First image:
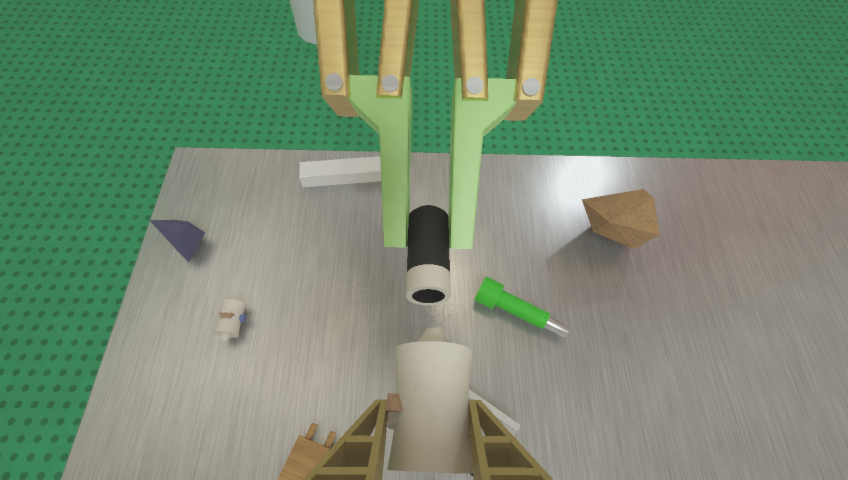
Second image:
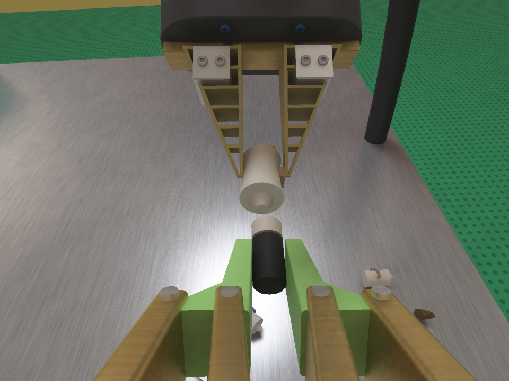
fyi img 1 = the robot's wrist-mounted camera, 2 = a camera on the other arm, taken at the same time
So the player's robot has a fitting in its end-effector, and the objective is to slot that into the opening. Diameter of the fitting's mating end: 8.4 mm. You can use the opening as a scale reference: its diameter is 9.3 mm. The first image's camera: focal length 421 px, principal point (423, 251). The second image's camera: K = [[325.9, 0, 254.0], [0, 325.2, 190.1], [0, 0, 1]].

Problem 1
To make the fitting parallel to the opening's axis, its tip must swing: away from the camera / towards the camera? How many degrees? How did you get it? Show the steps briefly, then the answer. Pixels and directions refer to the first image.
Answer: Tip at (434, 329)
30 mm back along its center line: (431, 452)
If it were straight, that would be at (435, 452)
The difference has a component of 1.1 px away from the camera
At about 0.46 px/mm, that's 1.1 / 0.46 = 2.4 mm
Its back end leans asin(2.4 / 30) = 5° that way, so its tip points towards the camera
Answer: away, 5°

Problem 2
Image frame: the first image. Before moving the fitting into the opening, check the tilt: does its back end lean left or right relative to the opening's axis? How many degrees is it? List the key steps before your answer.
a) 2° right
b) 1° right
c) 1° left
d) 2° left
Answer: Tip at (434, 329)
30 mm back along its center line: (431, 452)
If it were straight, that would be at (435, 452)
The difference has a component of 4.3 px left
At about 4.24 px/mm, that's 4.3 / 4.24 = 1.0 mm
Its back end leans asin(1.0 / 30) = 2° that way, so its tip points right
Answer: d

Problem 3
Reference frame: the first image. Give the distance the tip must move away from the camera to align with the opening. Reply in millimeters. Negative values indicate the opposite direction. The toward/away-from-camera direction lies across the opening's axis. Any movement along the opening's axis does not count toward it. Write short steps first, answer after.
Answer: The first image: tip at (434, 329), opening at (428, 296)
The second image: tip at (261, 208), opening at (266, 225)
Let g be the gap along the axis, d the offset away from the first image's camera, and s the offset to the right in the first image
s ≈ 1.6 mm
In the first image it looks 9.0 mm out along the axis: 0.91 g + 0.42 d = 9.0
In the second image it looks 7.7 mm out along the axis: 0.81 g - 0.59 d + 0.04 s = 7.7
Solving: g = 9.7 mm, d = 0.4 mm
Answer: -0.4

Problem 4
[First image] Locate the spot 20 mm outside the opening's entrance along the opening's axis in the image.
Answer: (428, 367)

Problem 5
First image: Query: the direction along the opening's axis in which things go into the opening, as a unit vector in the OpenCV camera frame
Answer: [0.00, -0.86, 0.52]

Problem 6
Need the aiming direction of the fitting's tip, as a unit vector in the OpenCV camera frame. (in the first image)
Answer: [0.04, -0.89, 0.45]

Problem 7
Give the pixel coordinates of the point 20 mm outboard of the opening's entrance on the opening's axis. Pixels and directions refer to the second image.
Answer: (264, 190)

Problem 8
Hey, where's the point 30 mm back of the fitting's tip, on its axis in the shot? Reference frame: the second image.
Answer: (261, 165)

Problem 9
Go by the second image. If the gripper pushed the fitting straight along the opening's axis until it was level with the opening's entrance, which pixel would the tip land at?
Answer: (262, 225)

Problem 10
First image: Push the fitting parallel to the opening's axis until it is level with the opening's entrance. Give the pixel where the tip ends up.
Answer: (434, 297)
